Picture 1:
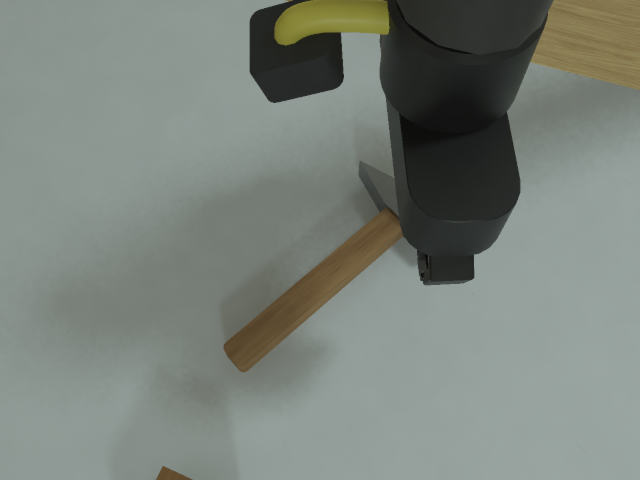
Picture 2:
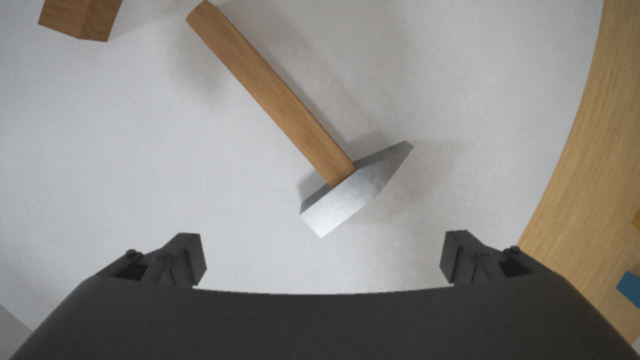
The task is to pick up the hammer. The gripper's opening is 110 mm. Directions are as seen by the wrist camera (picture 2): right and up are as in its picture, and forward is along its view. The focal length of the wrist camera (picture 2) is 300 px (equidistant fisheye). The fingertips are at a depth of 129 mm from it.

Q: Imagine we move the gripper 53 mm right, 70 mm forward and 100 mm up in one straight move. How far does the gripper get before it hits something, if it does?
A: About 116 mm

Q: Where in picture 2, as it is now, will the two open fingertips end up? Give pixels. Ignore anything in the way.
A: [319, 83] and [467, 89]

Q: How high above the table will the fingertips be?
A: 6 mm

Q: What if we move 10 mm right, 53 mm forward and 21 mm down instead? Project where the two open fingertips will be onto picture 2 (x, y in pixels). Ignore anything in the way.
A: [251, 265] and [422, 262]

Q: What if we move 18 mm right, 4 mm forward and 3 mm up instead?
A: [242, 246] and [471, 240]

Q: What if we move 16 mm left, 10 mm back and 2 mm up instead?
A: [163, 249] and [416, 251]

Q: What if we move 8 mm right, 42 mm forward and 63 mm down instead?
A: [247, 330] and [419, 327]
